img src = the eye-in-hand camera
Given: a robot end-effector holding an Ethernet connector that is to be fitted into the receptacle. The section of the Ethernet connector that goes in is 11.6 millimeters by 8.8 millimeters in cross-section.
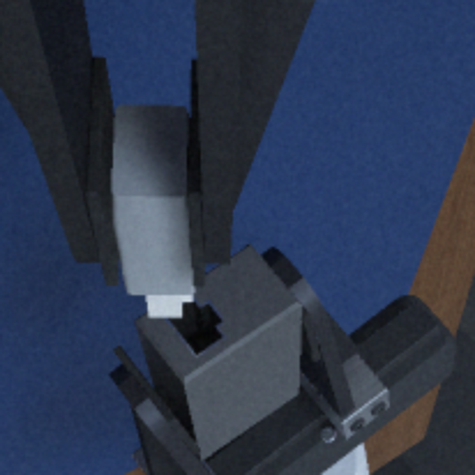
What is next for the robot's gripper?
Swing the Ethernet connector's back end 3° left and 3° farther from the camera, pivoting on its leading end. Roll it 36° counterclockwise, as seen from its back end. Move the Ethernet connector 4.4 mm right and 1.2 mm farther from the camera. Then slide it straight in.
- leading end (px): [166, 291]
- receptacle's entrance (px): [194, 326]
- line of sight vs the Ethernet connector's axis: 29°
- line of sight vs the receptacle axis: 29°
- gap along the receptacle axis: 18.2 mm
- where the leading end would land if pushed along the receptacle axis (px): [175, 334]
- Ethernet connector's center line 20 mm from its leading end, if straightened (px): [153, 234]
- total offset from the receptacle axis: 4.5 mm
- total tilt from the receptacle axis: 4°
